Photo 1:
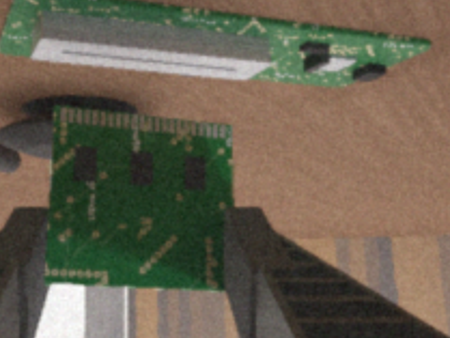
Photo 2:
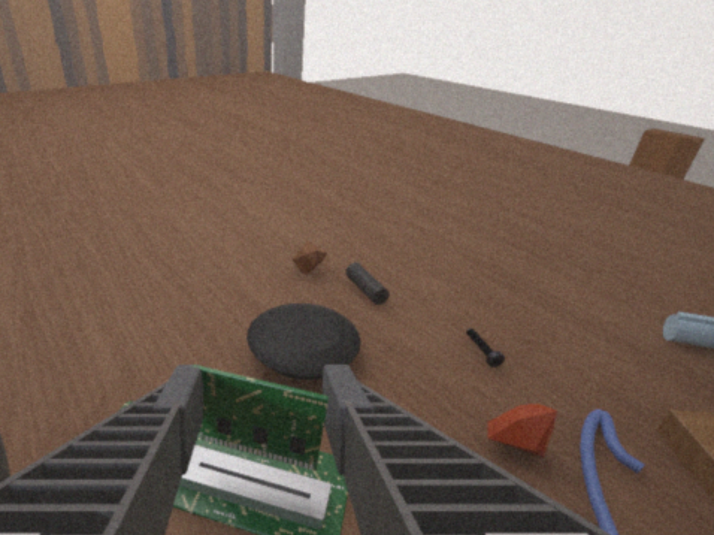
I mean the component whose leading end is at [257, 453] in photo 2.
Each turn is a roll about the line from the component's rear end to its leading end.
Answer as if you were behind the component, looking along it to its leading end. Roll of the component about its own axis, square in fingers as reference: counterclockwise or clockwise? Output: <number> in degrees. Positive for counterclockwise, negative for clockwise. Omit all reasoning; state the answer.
-16.1
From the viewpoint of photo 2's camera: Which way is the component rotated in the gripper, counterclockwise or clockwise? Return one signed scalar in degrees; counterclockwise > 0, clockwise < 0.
-16.1
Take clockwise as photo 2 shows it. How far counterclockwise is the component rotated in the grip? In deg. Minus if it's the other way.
-16.1
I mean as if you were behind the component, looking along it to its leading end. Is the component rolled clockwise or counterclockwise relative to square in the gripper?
clockwise
